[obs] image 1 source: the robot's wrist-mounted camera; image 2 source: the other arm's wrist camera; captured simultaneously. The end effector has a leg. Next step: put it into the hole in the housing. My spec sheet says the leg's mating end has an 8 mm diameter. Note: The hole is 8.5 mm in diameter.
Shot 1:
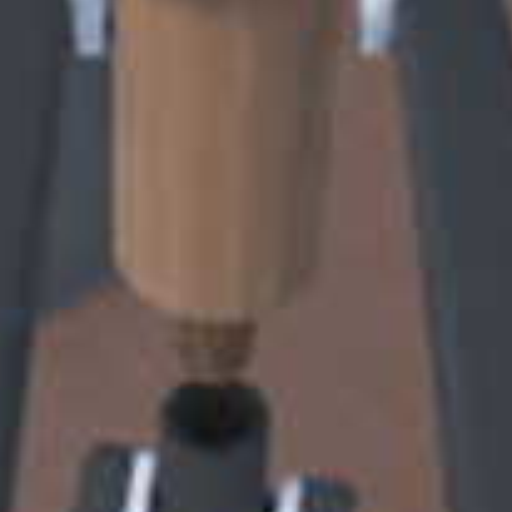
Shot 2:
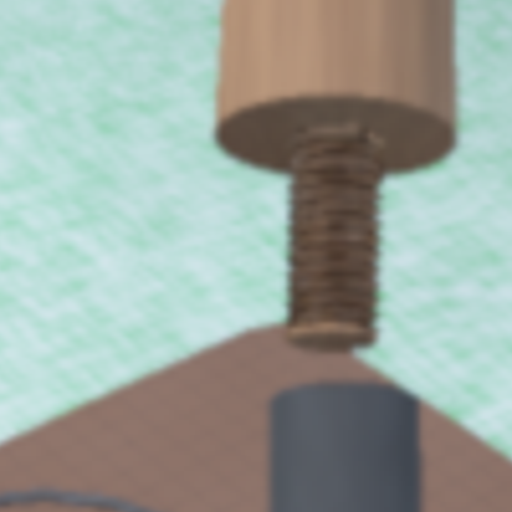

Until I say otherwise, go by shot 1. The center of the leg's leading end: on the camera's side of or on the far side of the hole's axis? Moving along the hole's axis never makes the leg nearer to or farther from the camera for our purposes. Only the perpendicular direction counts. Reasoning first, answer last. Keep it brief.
Shot 1: tip at [214, 353], hole at [214, 415]
Shot 2: tip at [332, 342], hole at [344, 396]
Let g be the gap along the axis, d the offset away from shot 1's camera, and s the offset to the right in shot 1
s ≈ 0.0 mm
In shot 1 it looks 6.5 mm out along the axis: 0.6 g + 0.8 d = 6.5
In shot 2 it looks 4.4 mm out along the axis: 0.98 g - 0.21 d - 0.05 s = 4.4
Solving: g = 5.4 mm, d = 4.1 mm
Final answer: Far side

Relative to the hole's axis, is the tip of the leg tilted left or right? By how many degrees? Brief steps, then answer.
Tip at [214, 353]
30 mm back along its center line: [222, 147]
If it were straight, that would be at [212, 143]
The difference has a component of 9.7 px right
At about 11.05 px/mm, that's 9.7 / 11.05 = 0.9 mm
Its back end leans asin(0.9 / 30) = 2° that way, so its tip points left
Final answer: Left, 2°
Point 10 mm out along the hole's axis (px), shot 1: [214, 355]
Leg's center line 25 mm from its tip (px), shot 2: [337, 57]
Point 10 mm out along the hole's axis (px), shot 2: [342, 273]
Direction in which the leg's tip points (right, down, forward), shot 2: [-0.02, 1.00, -0.04]
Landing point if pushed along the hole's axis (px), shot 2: [333, 407]
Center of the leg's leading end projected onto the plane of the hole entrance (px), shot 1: [214, 385]

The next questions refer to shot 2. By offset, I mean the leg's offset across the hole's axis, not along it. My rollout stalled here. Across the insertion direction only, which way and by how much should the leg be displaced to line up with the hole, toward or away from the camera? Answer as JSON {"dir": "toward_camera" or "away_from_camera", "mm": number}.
{"dir": "toward_camera", "mm": 4.0}
